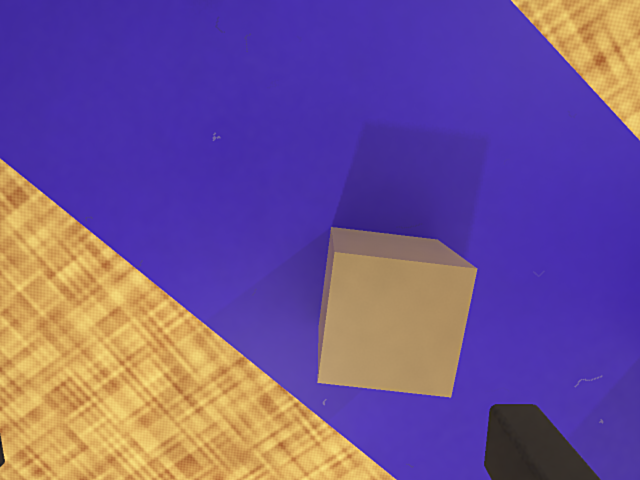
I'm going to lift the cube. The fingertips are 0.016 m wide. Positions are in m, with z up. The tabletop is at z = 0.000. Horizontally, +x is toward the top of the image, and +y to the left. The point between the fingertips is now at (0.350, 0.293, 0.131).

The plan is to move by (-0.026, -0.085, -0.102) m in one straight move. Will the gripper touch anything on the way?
Yes
